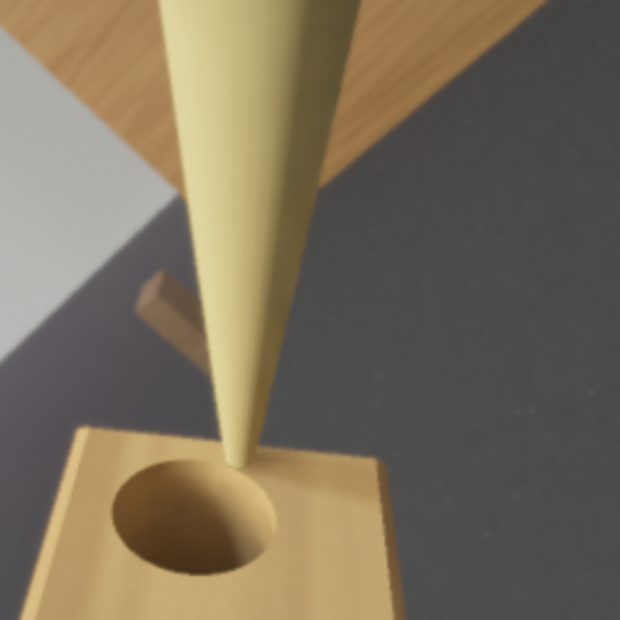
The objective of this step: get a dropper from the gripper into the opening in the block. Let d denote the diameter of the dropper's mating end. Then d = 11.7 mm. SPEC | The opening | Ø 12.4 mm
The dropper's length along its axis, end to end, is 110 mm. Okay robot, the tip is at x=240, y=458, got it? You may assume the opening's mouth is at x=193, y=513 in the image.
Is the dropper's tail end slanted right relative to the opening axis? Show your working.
Tip at x=240, y=458
30 mm back along its center line: x=255, y=88
If it were straight, that would be at x=292, y=76
The difference has a component of 35.2 px left
At about 17.38 px/mm, that's 35.2 / 17.38 = 2.0 mm
Its tail end leans asin(2.0 / 30) = 4° that way, so its tip points right
Answer: no
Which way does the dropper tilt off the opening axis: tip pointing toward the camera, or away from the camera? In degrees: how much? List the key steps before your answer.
Tip at x=240, y=458
30 mm back along its center line: x=255, y=88
If it were straight, that would be at x=292, y=76
The difference has a component of 11.0 px toward the camera
At about 5.52 px/mm, that's 11.0 / 5.52 = 2.0 mm
Its tail end leans asin(2.0 / 30) = 4° that way, so its tip points away from the camera
Answer: away, 4°
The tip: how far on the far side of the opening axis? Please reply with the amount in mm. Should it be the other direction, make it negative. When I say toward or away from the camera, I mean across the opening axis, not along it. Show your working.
Tip at x=240, y=458, opening at x=193, y=513
Gap along the axis ≈ 0.3 mm
Pushed straight in, it lands at x=239, y=460
Its miss has a component of 58.2 px away from the camera
Scale that way ≈ 8.64 px/mm
Offset = 58.2 / 8.64 = 6.7 mm
Answer: +6.7
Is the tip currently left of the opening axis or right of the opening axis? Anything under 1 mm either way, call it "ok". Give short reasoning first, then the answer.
Tip at x=240, y=458, opening at x=193, y=513
Gap along the axis ≈ 0.3 mm
Pushed straight in, it lands at x=239, y=460
Its miss has a component of 40.0 px right
Scale that way ≈ 12.86 px/mm
Offset = 40.0 / 12.86 = 3.1 mm
Answer: right
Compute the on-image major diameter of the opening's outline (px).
165 px
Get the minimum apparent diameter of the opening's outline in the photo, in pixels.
115 px
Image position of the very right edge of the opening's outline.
x=275, y=524
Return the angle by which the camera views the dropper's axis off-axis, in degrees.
45°
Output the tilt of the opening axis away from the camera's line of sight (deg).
45°
